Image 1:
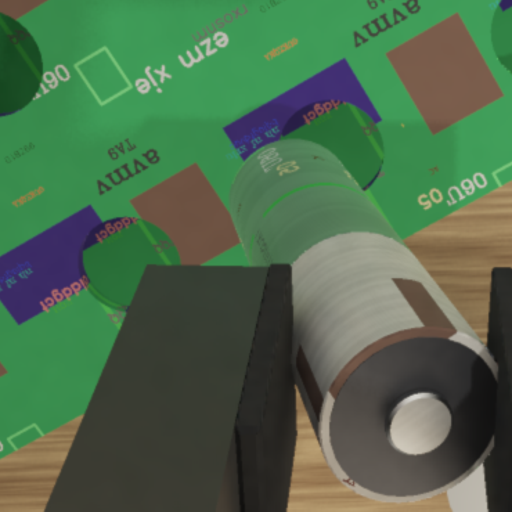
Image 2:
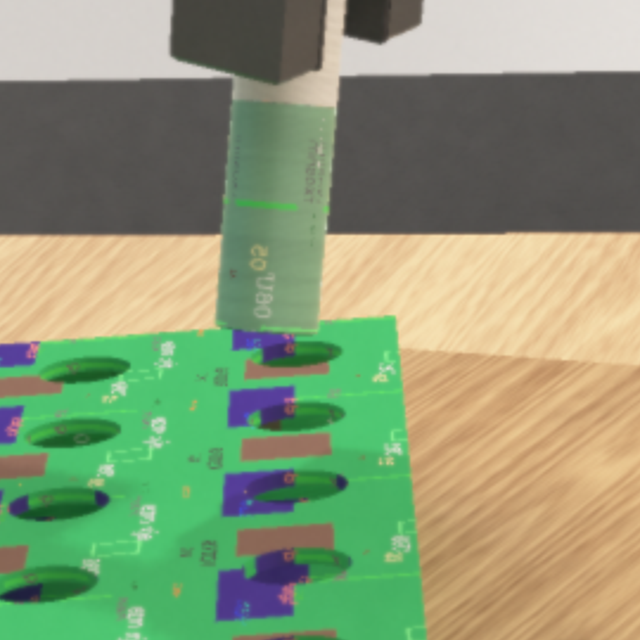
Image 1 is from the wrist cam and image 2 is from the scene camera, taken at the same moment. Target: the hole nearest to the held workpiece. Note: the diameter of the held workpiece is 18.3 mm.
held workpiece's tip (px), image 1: (290, 197)
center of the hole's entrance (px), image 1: (331, 151)
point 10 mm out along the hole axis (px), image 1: (327, 167)
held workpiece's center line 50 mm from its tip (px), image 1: (375, 346)
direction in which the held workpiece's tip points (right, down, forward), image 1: [-0.29, -0.30, 0.91]
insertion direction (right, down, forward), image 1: [-0.01, -0.29, 0.96]
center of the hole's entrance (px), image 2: (296, 486)
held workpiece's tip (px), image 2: (265, 330)
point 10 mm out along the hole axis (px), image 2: (292, 433)
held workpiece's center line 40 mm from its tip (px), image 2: (284, 102)
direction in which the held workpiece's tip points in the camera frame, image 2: [-0.08, 0.99, 0.10]
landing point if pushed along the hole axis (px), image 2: (279, 493)
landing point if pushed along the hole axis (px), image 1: (307, 145)

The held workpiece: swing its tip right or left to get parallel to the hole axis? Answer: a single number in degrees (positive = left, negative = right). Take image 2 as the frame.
-9.3

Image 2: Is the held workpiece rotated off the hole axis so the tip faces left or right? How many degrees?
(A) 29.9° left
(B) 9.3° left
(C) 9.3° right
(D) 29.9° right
B

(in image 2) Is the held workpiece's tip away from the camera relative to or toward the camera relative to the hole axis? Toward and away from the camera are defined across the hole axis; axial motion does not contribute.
toward

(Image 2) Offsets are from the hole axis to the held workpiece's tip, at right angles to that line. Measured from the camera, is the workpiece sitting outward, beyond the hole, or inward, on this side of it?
Inward

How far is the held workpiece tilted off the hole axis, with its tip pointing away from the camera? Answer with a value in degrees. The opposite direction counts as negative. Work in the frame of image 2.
-13.0

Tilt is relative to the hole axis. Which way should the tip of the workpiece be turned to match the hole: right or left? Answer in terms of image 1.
Right
